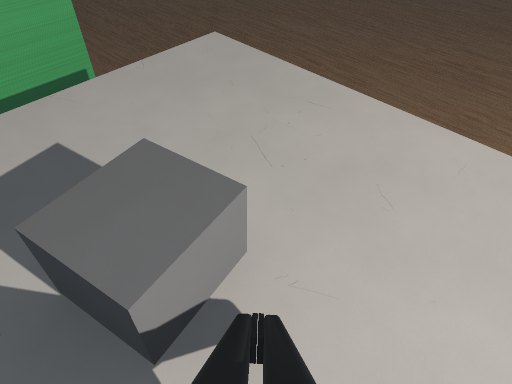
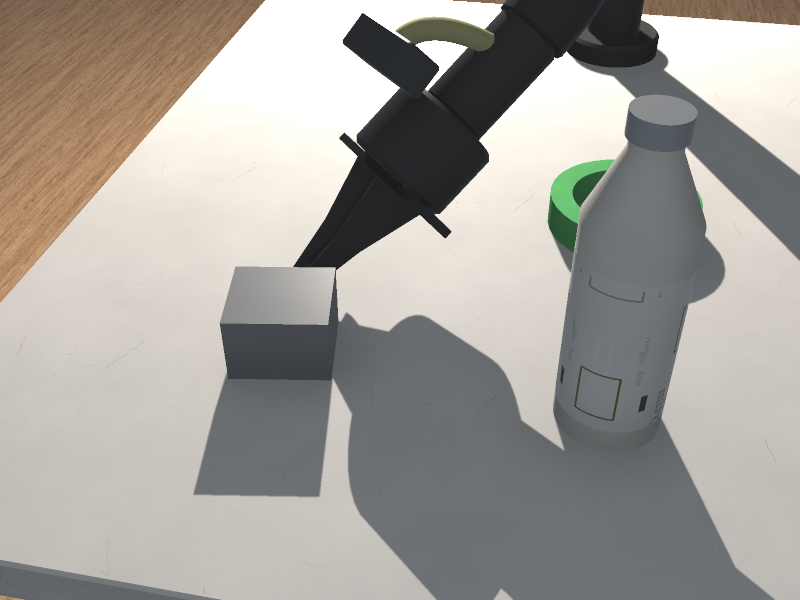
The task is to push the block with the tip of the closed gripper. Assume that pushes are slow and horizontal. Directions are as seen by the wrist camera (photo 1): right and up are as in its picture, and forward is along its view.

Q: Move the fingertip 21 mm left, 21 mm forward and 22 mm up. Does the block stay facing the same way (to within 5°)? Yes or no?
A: No

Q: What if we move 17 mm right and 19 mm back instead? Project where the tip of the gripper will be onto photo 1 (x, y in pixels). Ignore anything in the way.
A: [309, 346]

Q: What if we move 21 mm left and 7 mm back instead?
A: [200, 332]

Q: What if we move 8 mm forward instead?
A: [257, 318]

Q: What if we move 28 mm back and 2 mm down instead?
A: [258, 365]
